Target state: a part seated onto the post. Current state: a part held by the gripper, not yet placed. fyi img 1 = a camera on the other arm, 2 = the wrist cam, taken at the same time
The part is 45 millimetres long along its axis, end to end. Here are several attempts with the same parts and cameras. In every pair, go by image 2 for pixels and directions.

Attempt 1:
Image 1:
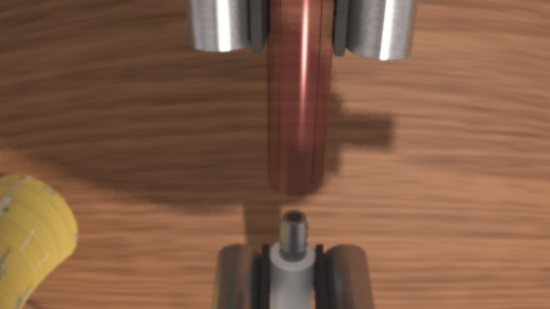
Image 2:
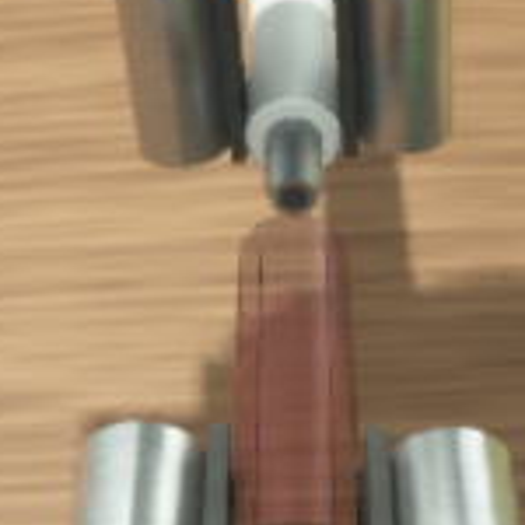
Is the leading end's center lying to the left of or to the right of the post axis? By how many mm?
0 mm
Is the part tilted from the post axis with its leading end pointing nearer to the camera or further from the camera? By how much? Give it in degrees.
0.0 deg
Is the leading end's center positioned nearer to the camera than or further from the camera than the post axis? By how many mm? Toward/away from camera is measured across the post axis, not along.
0 mm
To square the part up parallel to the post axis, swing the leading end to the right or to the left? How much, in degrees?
0.0 deg
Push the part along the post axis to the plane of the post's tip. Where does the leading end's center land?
[293, 198]
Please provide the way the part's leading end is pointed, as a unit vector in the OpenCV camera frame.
[0.02, -0.76, 0.65]

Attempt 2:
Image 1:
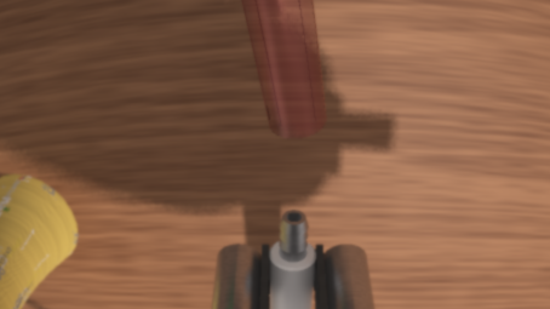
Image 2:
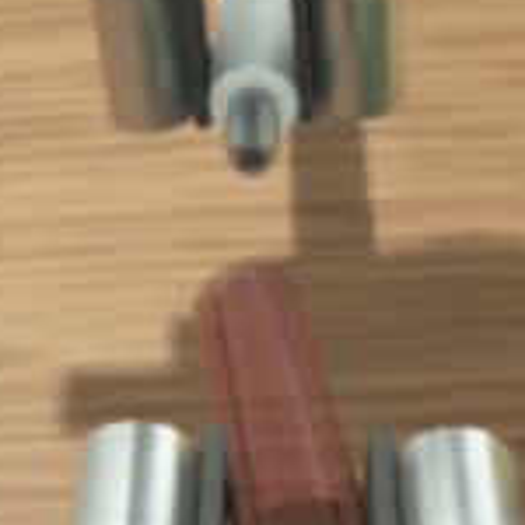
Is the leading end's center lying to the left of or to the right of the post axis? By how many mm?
0 mm
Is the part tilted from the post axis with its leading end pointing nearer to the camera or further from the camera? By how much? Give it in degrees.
Further, 12.0 deg
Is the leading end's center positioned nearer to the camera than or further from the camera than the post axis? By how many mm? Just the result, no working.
Further, 4 mm
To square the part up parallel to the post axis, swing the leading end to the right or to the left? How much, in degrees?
Right, 7.7 deg
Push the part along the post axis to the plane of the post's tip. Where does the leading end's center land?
[252, 180]
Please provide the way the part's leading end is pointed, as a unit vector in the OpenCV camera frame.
[-0.12, -0.61, 0.78]

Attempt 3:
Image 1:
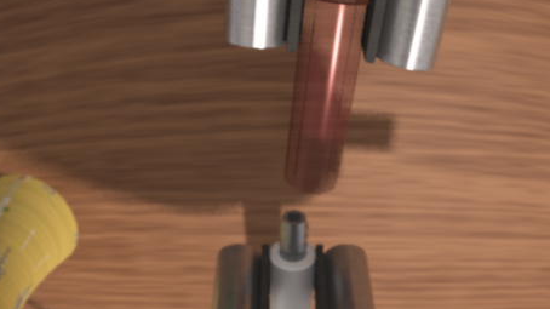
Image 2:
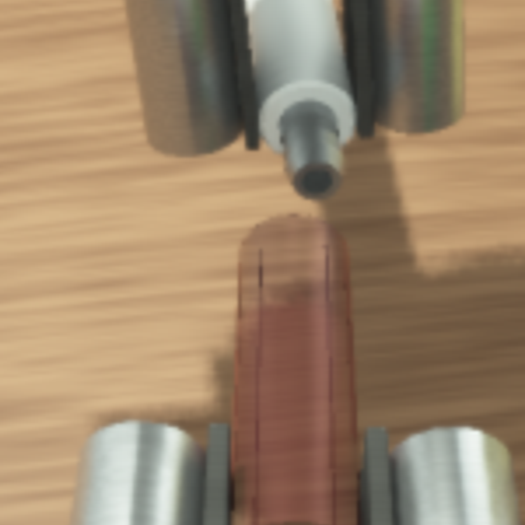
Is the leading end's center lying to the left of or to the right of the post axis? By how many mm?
Left, 4 mm
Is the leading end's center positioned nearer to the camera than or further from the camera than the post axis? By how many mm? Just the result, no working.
Further, 3 mm
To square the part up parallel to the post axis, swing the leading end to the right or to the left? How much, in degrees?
Left, 4.3 deg
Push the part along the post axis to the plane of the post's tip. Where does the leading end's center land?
[288, 206]
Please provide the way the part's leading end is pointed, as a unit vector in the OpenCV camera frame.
[0.02, -0.76, 0.65]
